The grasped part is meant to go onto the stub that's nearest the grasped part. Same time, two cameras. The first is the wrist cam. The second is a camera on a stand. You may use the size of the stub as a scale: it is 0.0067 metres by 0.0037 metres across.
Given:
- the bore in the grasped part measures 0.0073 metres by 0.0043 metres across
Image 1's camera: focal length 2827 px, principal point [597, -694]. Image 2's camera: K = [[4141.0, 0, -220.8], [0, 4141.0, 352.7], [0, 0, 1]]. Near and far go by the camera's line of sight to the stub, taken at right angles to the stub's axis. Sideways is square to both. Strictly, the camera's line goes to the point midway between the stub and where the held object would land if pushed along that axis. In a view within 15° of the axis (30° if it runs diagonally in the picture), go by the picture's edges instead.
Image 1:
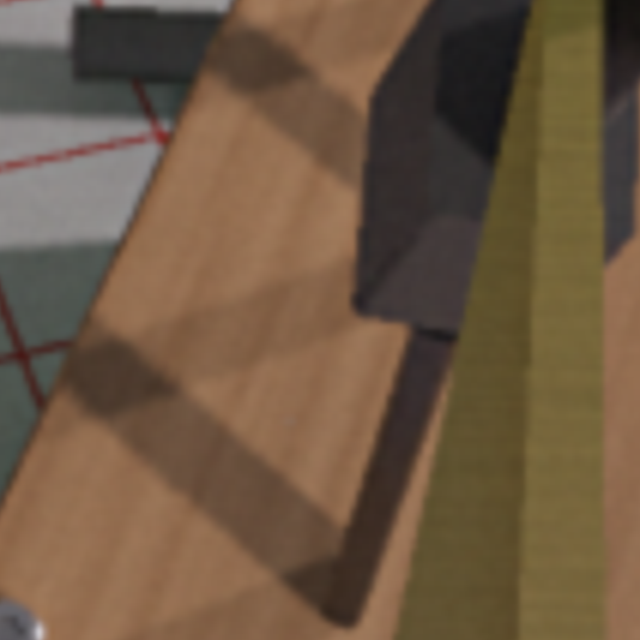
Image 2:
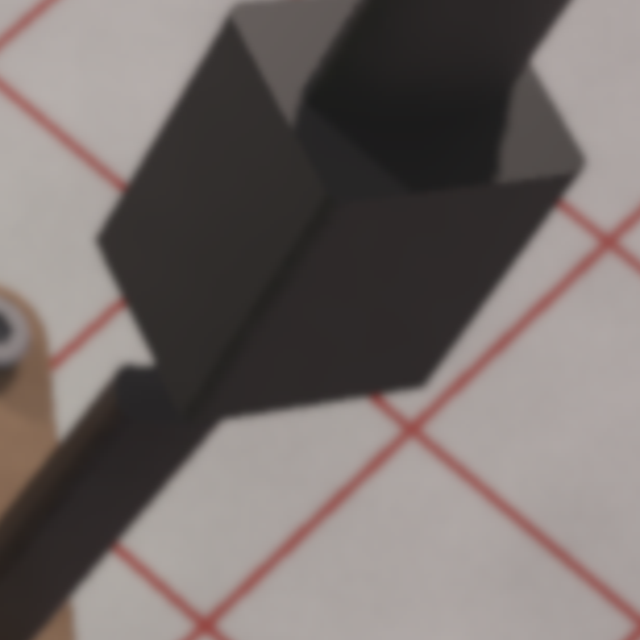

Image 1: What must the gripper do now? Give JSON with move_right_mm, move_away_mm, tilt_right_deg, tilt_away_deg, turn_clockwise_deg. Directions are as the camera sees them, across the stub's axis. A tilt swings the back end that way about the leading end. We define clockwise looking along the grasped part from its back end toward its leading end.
{"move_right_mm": 1.4, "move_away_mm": 0.0, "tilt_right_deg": -8, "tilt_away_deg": 1, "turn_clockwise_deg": 16}
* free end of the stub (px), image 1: [449, 294]
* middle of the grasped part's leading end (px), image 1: [454, 211]
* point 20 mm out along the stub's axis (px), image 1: [491, 169]
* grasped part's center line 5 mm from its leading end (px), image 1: [475, 184]
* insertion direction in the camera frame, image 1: [-0.17, 0.66, 0.73]
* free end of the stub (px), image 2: [170, 395]
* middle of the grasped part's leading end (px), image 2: [259, 313]
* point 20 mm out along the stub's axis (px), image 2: [312, 223]
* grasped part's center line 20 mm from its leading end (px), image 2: [414, 78]
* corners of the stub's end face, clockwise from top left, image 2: [111, 360], [222, 371], [228, 429], [117, 418]
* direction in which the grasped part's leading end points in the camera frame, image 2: [-0.30, 0.58, 0.76]
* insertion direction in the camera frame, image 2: [-0.29, 0.46, 0.84]
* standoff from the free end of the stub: 12 mm
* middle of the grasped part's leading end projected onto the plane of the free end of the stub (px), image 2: [173, 416]
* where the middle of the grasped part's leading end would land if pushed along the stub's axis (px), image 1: [430, 287]
